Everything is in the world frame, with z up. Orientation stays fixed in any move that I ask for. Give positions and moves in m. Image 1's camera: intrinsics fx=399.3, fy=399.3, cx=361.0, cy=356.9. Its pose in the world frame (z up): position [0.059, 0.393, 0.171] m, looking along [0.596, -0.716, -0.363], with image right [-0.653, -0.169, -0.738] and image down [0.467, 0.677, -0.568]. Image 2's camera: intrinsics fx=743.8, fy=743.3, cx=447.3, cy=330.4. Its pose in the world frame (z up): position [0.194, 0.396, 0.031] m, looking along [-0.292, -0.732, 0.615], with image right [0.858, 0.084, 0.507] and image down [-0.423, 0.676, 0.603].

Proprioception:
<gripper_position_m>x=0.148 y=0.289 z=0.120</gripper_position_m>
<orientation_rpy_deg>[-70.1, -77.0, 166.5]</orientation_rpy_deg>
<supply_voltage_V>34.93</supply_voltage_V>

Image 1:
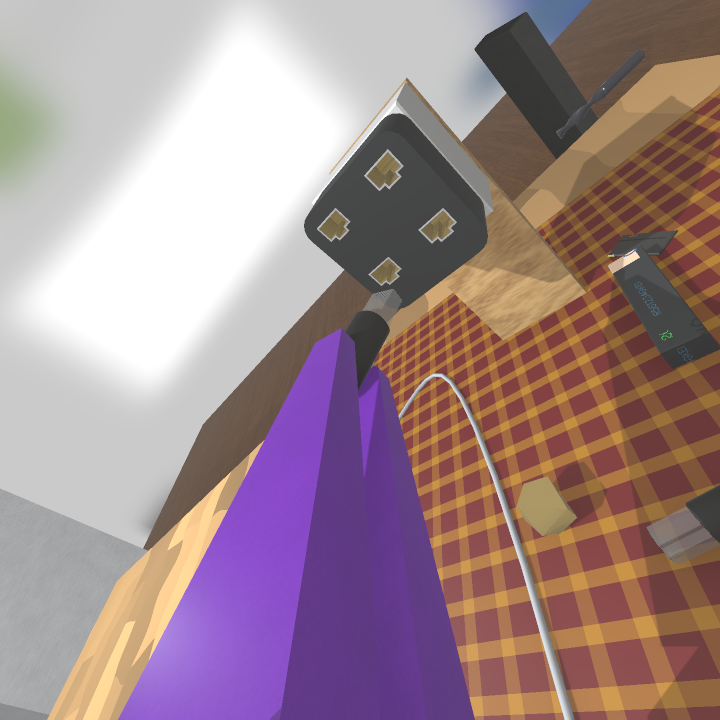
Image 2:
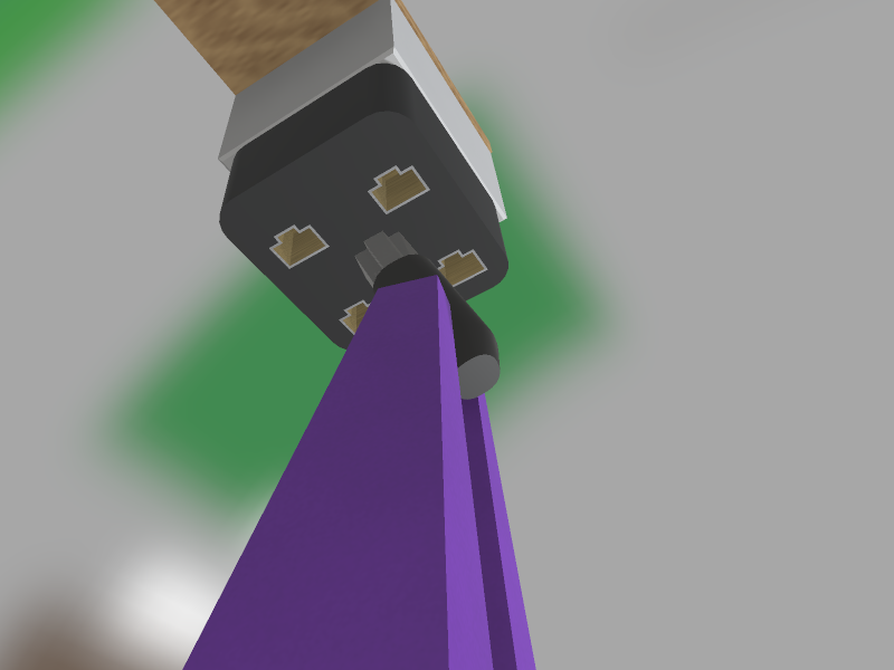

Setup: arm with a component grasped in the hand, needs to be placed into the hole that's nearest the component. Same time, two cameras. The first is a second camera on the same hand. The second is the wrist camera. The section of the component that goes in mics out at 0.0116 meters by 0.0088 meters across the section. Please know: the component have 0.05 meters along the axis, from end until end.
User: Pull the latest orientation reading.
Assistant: [-70.1, -77.0, 166.5]
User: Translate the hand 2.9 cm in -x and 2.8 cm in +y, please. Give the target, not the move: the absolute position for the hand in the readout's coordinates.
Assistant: x=0.119 y=0.317 z=0.120
